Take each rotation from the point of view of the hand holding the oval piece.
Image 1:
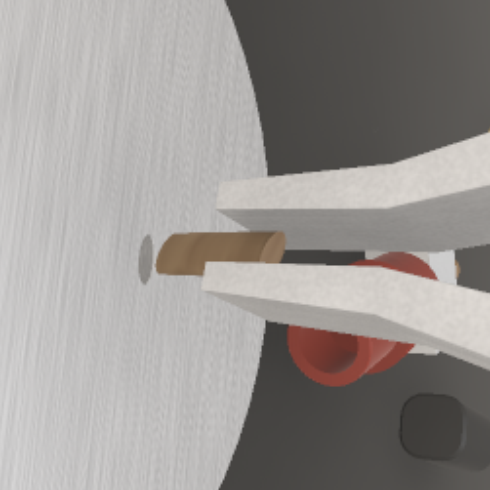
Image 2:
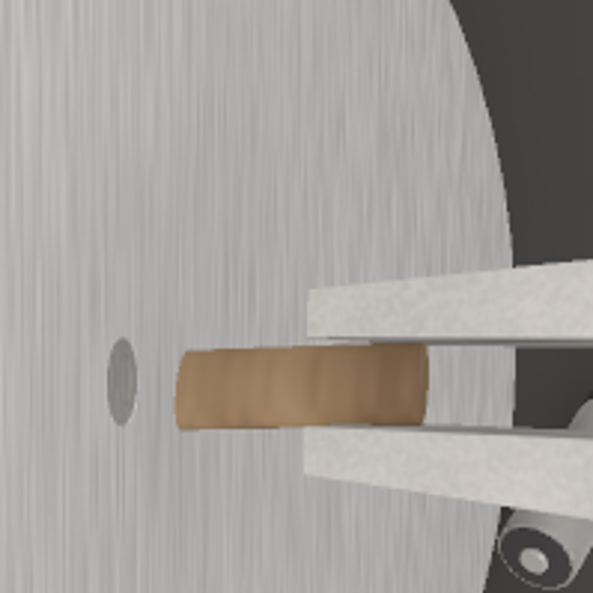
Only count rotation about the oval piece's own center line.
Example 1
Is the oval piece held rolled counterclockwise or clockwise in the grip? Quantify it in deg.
21° clockwise
